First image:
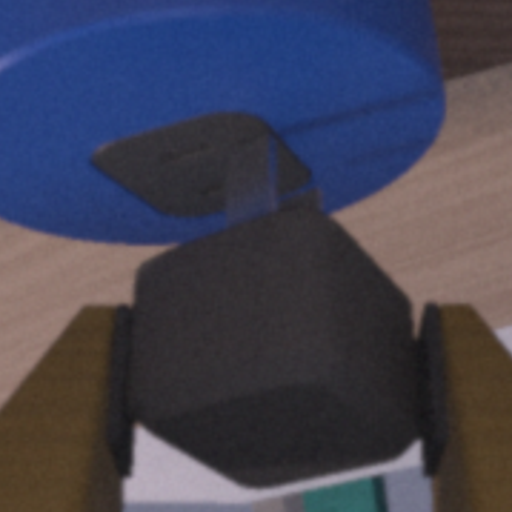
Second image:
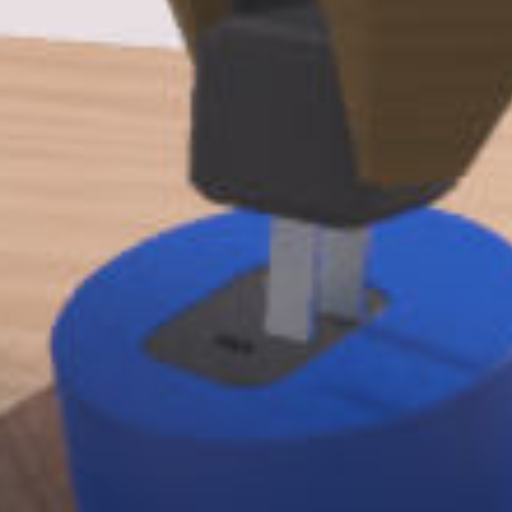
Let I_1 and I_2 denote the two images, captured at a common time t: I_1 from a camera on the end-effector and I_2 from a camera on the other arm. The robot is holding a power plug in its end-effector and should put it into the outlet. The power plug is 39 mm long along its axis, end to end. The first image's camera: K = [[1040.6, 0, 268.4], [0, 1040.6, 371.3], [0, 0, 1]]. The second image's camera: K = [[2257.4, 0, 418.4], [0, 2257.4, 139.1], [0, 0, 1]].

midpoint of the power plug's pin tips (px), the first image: (276, 169)
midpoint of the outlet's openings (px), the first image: (207, 171)
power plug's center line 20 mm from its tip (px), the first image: (277, 298)
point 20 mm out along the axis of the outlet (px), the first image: (222, 312)
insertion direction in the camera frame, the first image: [-0.11, -0.97, 0.23]
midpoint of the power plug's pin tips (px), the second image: (315, 328)
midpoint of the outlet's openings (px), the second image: (265, 321)
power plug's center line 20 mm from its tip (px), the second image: (325, 176)
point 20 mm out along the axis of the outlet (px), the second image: (248, 185)
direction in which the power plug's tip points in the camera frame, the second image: [-0.07, 0.98, 0.20]
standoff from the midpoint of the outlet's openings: 2.0 mm
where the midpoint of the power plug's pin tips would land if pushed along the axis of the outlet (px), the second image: (317, 341)
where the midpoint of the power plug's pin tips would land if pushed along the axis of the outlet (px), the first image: (274, 155)
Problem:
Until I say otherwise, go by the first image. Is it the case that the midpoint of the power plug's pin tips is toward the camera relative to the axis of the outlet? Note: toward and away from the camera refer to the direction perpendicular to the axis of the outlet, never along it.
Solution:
yes
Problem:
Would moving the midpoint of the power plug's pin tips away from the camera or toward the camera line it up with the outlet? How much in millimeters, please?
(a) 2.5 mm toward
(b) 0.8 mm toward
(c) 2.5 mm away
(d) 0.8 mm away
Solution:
c
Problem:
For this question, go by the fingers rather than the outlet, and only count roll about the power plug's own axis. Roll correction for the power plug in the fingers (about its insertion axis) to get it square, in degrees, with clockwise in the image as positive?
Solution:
30.7°
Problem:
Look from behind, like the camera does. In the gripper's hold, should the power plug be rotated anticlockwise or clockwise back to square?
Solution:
It should be rotated clockwise by 30.7 degrees.
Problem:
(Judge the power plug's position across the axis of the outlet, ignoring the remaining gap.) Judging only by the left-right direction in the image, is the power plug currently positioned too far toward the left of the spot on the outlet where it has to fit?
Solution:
No
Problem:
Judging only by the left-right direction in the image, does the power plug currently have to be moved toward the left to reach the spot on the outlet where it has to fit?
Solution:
Yes
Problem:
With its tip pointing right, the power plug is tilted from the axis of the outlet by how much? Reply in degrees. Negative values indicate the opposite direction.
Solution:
6.1
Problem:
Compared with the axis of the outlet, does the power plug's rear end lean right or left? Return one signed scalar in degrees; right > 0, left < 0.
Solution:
-6.1
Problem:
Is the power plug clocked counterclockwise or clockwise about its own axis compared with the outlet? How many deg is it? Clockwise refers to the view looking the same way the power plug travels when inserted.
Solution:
9.5 degrees counterclockwise
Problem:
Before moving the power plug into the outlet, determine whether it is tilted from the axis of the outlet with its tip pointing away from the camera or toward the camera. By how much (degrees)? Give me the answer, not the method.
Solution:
14.5 degrees away
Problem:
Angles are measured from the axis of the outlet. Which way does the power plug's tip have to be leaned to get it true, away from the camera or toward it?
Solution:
Toward
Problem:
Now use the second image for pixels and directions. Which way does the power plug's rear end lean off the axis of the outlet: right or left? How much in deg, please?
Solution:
10.2 degrees right
